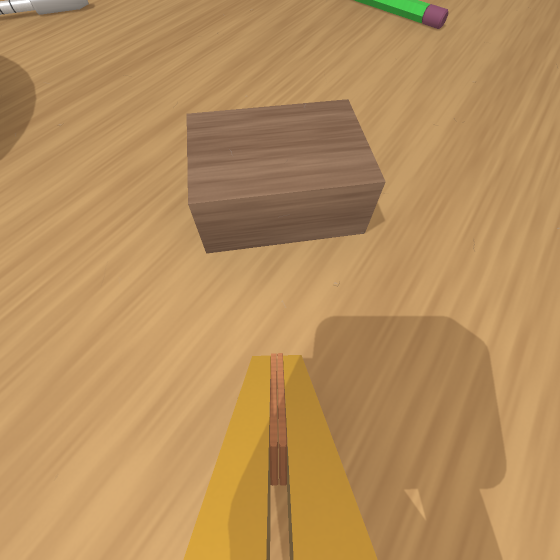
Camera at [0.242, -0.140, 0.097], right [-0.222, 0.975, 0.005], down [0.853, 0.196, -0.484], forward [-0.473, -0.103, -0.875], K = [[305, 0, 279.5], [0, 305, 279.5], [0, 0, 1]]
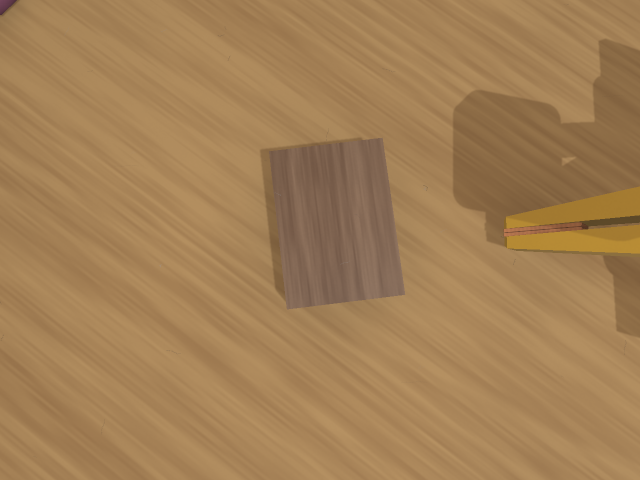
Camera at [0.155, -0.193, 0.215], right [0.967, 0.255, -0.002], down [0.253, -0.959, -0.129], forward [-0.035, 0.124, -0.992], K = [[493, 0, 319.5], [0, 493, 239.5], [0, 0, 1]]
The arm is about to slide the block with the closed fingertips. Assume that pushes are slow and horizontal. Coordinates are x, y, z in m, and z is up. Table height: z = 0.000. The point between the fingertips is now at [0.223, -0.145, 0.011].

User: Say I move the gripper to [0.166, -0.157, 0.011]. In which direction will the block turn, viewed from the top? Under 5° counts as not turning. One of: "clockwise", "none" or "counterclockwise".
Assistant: none
